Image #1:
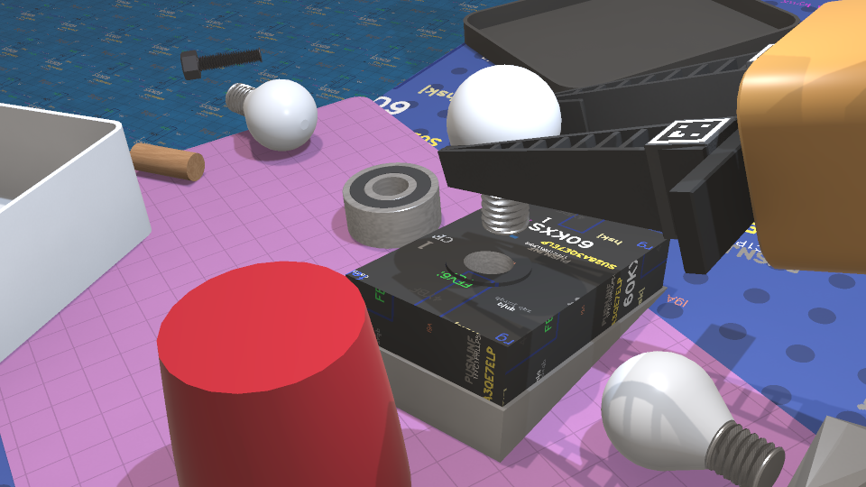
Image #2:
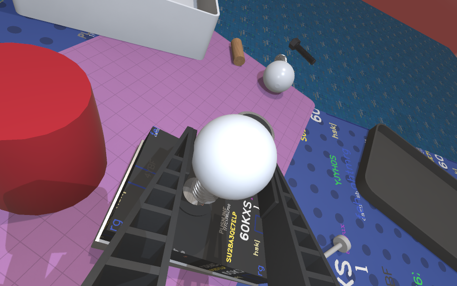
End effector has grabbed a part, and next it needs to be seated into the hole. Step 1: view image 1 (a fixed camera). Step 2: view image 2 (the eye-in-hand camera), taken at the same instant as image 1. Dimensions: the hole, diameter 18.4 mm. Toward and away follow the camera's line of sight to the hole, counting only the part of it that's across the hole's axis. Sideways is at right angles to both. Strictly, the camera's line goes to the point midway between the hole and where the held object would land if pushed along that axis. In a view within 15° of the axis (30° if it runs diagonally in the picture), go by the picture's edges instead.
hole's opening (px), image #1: [488, 262]
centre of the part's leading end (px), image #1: [505, 223]
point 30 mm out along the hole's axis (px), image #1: [494, 186]
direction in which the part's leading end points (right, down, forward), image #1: [0.06, 0.85, 0.53]
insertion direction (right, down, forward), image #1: [-0.04, 0.90, 0.43]
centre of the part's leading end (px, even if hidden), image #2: [204, 190]
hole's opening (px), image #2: [196, 191]
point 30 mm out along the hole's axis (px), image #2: [220, 173]
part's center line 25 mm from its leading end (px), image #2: [221, 170]
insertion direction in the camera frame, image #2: [-0.53, 0.46, 0.71]
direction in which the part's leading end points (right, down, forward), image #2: [-0.40, 0.52, 0.75]
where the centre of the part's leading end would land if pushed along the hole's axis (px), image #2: [190, 200]
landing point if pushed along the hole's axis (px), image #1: [501, 270]

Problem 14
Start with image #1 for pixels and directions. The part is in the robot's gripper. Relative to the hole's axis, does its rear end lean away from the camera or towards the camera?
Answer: towards

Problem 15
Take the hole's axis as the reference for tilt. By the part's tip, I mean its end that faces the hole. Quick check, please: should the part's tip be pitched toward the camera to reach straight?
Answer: Yes

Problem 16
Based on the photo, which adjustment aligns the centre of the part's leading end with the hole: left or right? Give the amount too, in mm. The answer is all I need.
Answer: 4.9 mm left

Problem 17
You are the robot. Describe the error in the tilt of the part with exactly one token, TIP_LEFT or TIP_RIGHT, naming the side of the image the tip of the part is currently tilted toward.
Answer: TIP_RIGHT

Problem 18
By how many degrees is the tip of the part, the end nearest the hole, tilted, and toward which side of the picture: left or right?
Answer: 5° to the right

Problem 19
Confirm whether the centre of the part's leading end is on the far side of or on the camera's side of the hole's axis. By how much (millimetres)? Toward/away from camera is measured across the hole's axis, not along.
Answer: 5.8 mm to the camera's side
